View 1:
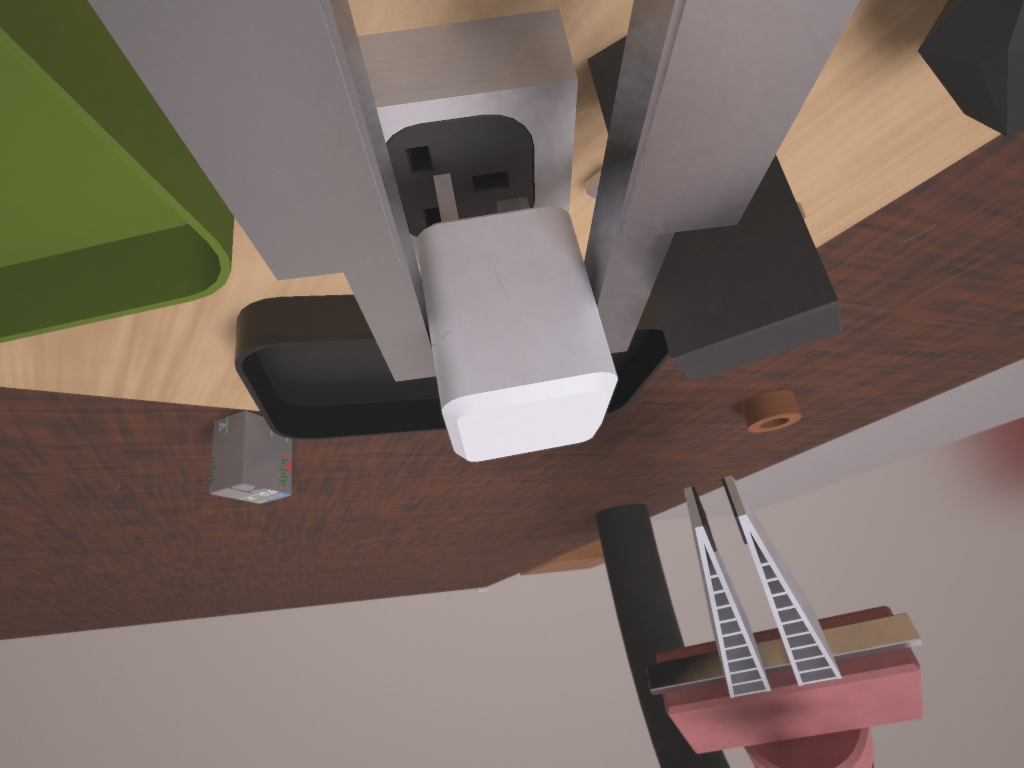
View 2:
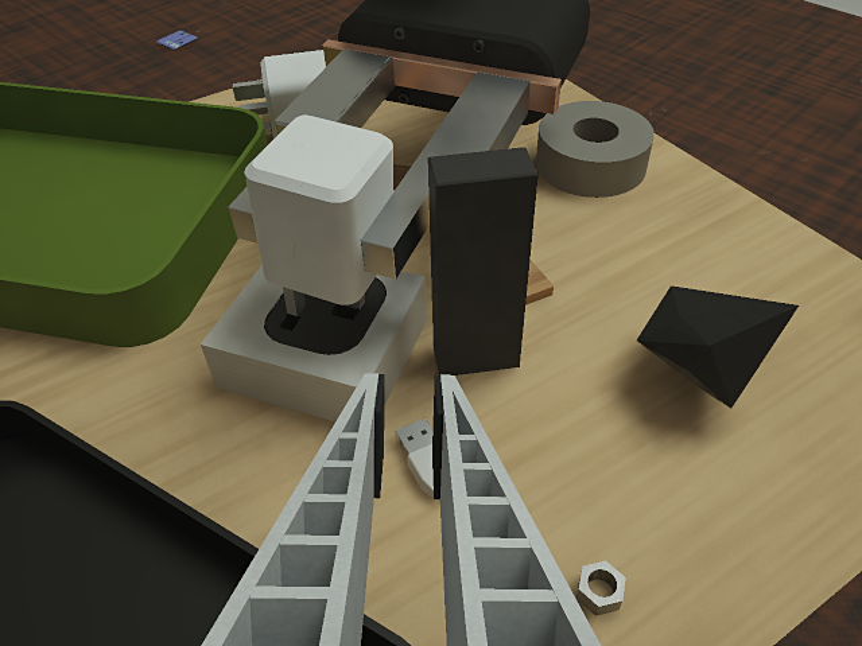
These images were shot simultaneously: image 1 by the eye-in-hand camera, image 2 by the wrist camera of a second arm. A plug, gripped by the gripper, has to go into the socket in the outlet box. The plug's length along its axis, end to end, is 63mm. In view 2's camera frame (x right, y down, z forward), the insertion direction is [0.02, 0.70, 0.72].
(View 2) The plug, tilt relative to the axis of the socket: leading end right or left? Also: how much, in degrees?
2 degrees left

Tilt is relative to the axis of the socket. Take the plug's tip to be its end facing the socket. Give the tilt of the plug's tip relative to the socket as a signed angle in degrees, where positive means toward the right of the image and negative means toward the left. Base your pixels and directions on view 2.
-2°

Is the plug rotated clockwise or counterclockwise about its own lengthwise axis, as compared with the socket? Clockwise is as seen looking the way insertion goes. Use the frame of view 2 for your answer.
clockwise

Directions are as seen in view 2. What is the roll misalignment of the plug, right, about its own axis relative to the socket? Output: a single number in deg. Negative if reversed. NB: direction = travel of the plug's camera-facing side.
-2

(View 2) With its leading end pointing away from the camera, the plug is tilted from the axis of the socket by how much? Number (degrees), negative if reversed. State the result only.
1

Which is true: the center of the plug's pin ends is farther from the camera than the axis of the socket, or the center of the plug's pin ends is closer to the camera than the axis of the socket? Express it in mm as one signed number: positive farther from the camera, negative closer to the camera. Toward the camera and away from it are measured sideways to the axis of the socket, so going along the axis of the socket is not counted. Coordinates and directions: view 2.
-3.1

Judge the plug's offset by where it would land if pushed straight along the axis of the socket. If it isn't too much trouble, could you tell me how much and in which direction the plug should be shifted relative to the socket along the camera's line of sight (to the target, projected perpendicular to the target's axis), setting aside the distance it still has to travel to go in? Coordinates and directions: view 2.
3.1 mm away from the camera

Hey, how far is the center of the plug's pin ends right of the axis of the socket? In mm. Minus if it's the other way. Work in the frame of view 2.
3.4

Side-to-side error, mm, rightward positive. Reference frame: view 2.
3.4 mm
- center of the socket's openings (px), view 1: [462, 185]
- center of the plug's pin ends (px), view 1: [483, 207]
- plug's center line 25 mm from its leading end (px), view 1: [500, 286]
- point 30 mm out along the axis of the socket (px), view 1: [475, 279]
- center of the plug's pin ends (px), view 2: [334, 297]
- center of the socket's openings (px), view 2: [326, 307]
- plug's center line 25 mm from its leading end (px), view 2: [329, 245]
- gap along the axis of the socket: 7.4 mm
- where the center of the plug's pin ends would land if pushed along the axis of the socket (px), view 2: [336, 311]
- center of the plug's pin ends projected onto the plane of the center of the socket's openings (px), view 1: [480, 185]
